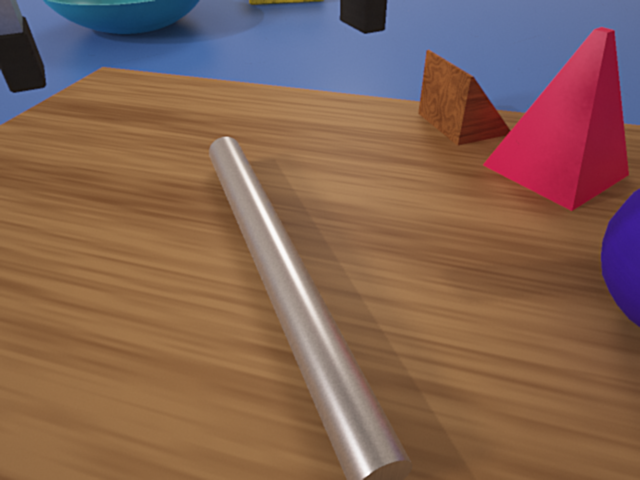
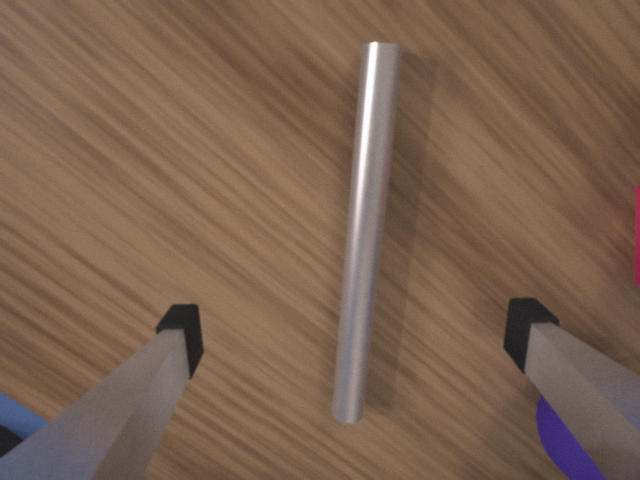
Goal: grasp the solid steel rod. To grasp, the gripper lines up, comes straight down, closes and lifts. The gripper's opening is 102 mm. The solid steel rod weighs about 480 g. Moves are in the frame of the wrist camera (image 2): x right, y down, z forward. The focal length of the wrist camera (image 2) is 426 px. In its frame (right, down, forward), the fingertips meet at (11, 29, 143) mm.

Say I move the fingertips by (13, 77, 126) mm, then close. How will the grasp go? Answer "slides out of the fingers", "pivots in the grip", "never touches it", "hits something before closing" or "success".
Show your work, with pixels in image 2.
Open fingertips: (277, 409) and (439, 406)
Their height above the table: 5 mm
Way in: clear.
The fingers overlap it by 15 mm from their tips.
Width at the pads: 19 mm
Once gripped, the pads press on it head-on.
Weight: about 480 g
Center of mass: (362, 254), 103 mm horizontally from the middle of where it's gripped
That's more twist than the pads can resist.
Answer: pivots in the grip

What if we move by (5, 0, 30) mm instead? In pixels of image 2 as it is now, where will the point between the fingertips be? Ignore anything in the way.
(360, 311)

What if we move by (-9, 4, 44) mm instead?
(324, 314)

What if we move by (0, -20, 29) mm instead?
(347, 262)

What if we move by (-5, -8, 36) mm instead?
(334, 289)
